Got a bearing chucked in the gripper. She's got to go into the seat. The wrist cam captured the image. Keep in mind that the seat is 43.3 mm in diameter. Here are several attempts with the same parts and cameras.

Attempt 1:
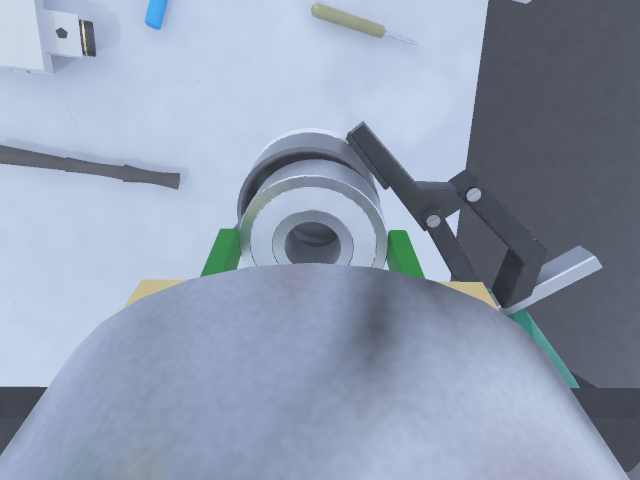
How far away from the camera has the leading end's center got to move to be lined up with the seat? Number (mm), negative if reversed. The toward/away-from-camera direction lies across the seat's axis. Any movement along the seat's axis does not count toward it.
0.0
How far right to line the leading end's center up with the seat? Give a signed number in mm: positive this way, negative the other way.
-2.7
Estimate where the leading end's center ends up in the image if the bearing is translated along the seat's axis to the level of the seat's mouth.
(316, 218)
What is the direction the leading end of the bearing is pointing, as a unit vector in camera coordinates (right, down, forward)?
[0.06, -0.45, 0.89]
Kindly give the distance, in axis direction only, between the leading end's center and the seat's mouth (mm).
4.3 mm

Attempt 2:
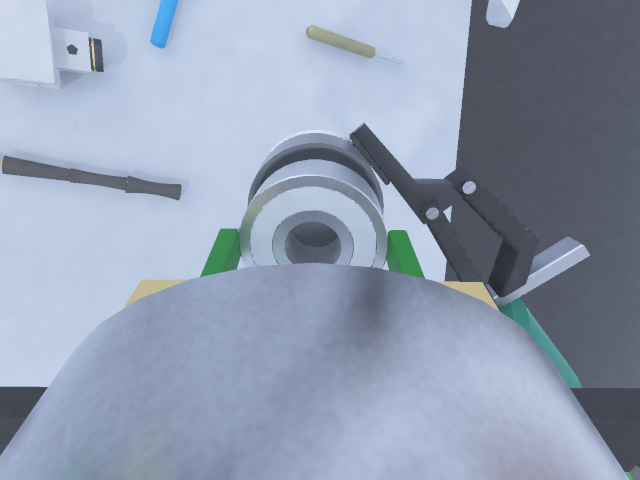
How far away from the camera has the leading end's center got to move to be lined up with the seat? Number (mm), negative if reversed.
0.2
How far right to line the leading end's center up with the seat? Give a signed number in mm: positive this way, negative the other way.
0.0
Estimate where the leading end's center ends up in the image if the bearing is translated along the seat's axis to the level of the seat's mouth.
(315, 211)
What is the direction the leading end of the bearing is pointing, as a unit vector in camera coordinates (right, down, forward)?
[0.05, -0.44, 0.90]
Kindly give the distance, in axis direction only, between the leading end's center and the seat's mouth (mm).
11.8 mm

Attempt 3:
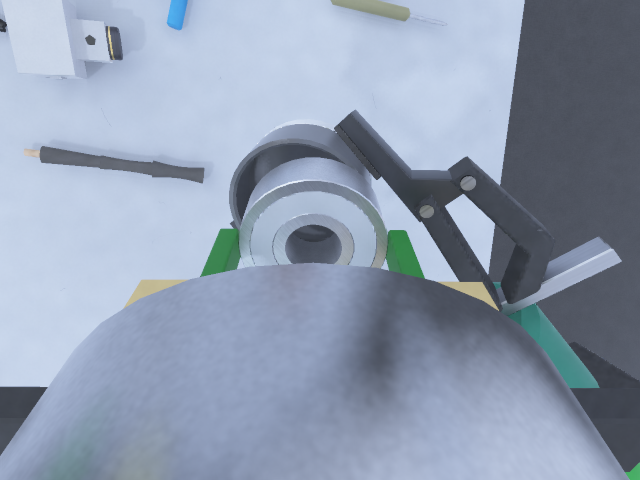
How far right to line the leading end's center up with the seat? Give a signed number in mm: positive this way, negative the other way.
-6.0
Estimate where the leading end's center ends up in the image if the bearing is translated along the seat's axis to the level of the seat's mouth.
(316, 213)
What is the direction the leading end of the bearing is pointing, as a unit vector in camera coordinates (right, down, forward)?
[-0.01, -0.55, 0.84]
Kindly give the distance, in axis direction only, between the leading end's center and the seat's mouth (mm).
5.6 mm
